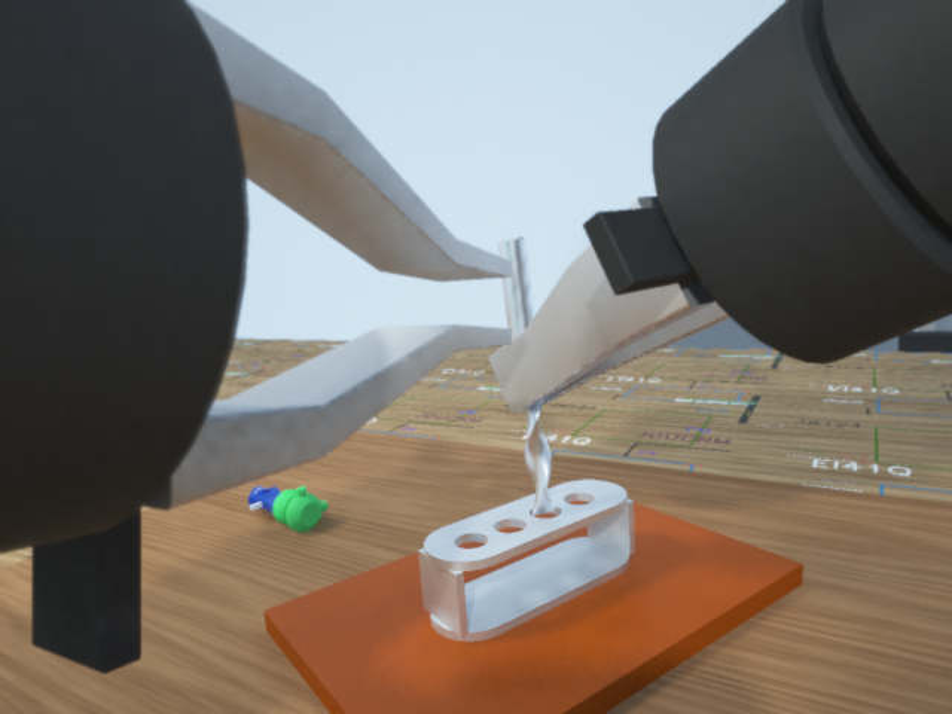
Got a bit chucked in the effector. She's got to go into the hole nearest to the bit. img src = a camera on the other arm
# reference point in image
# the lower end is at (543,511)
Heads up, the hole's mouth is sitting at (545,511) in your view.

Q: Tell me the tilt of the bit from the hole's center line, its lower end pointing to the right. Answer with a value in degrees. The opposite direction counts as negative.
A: 3
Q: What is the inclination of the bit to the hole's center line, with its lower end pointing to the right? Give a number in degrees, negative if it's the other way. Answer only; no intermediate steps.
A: 3
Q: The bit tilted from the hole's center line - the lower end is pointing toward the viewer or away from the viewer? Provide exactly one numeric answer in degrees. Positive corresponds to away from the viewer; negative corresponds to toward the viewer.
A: -3
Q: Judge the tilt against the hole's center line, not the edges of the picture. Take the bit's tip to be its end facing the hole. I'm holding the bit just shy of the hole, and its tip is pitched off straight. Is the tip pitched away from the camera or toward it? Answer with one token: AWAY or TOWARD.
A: TOWARD
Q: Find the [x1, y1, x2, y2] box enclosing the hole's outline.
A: [529, 505, 561, 518]
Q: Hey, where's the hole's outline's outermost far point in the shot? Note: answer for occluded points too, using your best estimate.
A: (545,505)
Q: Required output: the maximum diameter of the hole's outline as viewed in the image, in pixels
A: 32 px
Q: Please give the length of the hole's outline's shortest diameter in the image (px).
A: 13 px
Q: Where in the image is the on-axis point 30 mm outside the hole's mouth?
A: (541,436)
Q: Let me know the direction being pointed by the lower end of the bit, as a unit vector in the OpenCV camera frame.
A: [0.13, 0.98, 0.12]
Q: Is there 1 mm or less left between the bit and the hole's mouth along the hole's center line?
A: Yes
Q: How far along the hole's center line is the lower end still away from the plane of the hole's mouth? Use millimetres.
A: 0.3 mm
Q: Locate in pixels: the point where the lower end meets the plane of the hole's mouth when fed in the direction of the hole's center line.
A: (544,512)
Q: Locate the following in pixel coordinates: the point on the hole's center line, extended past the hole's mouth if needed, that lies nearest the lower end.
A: (545,510)
